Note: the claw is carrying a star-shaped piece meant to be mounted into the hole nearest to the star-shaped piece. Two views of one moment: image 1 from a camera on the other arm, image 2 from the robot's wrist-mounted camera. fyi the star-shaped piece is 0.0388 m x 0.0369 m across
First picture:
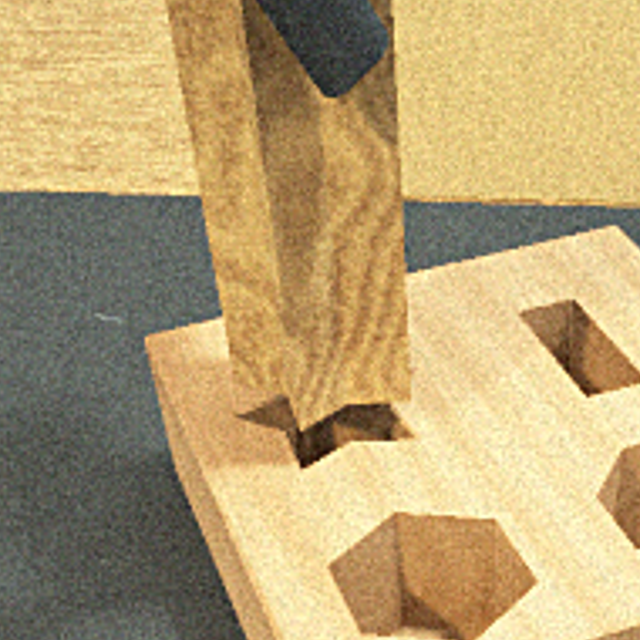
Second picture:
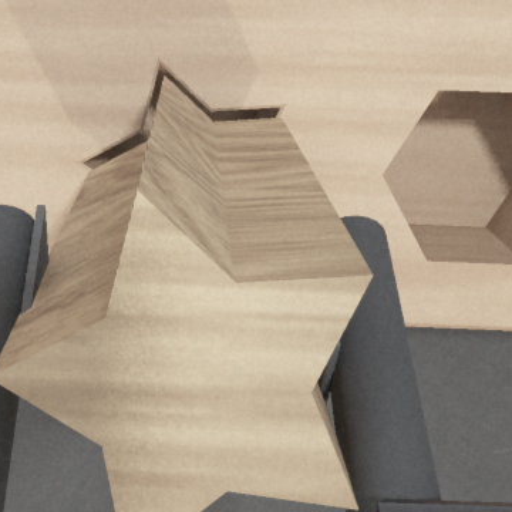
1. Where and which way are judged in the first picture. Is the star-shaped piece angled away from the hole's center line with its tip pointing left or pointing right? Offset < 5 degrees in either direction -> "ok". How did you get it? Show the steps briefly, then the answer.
Tip at (331, 375)
50 mm back along its center line: (302, 113)
If it were straight, that would be at (302, 113)
The difference has a component of 0.2 px left
At about 5.68 px/mm, that's 0.2 / 5.68 = 0.0 mm
Its rear end leans asin(0.0 / 50) = 0° that way
Final answer: ok
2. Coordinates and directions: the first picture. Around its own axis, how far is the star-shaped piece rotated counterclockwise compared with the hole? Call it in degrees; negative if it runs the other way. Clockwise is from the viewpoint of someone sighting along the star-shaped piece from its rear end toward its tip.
0
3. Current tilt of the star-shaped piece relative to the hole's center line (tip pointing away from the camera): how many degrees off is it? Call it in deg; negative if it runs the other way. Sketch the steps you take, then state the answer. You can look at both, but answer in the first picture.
Tip at (331, 375)
50 mm back along its center line: (302, 113)
If it were straight, that would be at (302, 113)
The difference has a component of 0.3 px farther from the camera
At about 2.42 px/mm, that's 0.3 / 2.42 = 0.1 mm
Its rear end leans asin(0.1 / 50) = 0° that way
Final answer: 0
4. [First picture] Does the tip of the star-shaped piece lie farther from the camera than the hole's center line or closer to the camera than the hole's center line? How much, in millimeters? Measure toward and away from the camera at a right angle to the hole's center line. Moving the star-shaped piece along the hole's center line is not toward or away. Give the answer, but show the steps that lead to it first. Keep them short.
Tip at (331, 375), hole at (333, 408)
Gap along the axis ≈ 8.1 mm
Pushed straight in, it lands at (334, 410)
Its miss has a component of 1.8 px closer to the camera
Scale that way ≈ 2.67 px/mm
Offset = 1.8 / 2.67 = 0.7 mm
Final answer: closer, 0.7 mm
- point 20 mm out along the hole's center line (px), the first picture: (323, 319)
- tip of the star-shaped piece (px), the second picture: (193, 175)
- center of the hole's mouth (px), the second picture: (190, 167)
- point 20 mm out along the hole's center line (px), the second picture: (190, 189)
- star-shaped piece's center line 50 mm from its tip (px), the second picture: (194, 245)
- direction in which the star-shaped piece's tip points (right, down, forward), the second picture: [0.04, -0.13, 0.99]
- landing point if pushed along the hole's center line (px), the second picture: (193, 167)
